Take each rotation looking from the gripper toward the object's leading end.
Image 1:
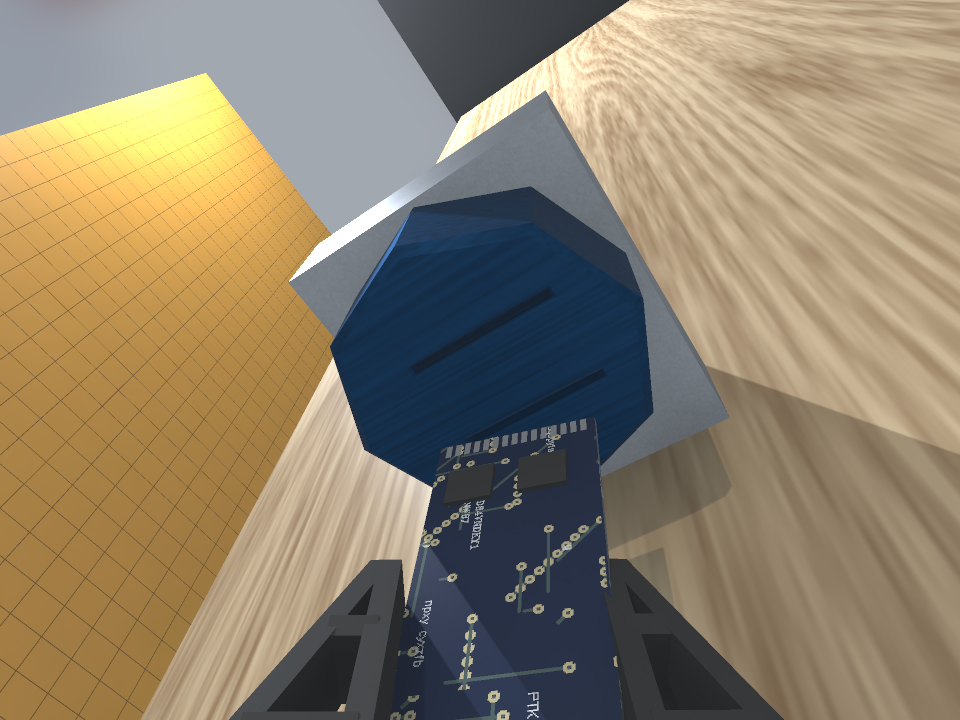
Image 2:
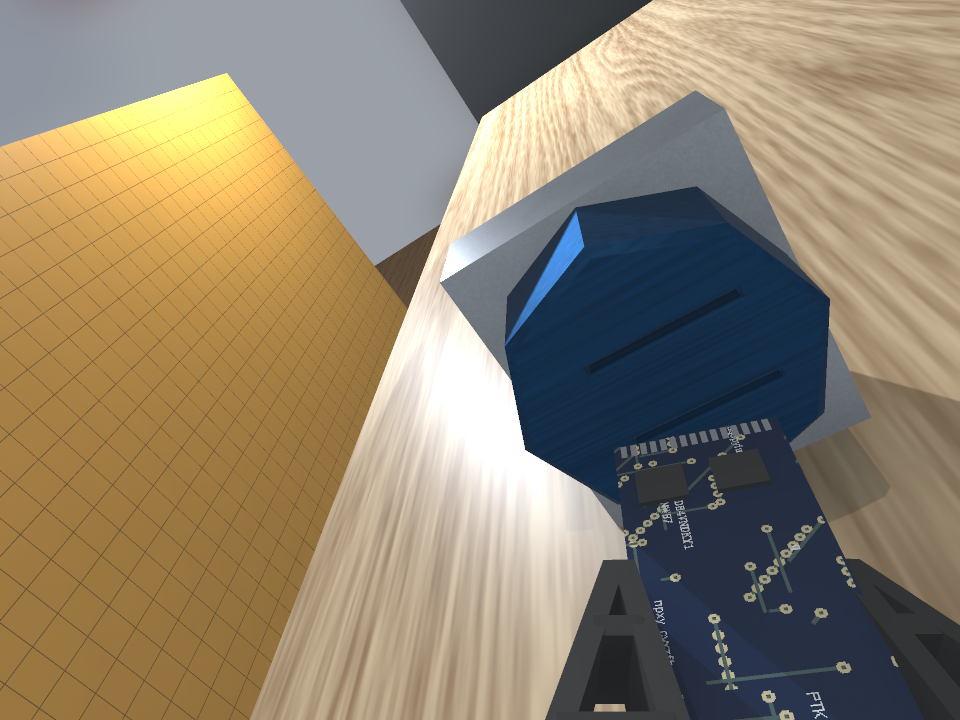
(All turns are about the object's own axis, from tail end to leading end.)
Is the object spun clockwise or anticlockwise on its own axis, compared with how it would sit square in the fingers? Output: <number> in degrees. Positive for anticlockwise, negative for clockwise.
+18
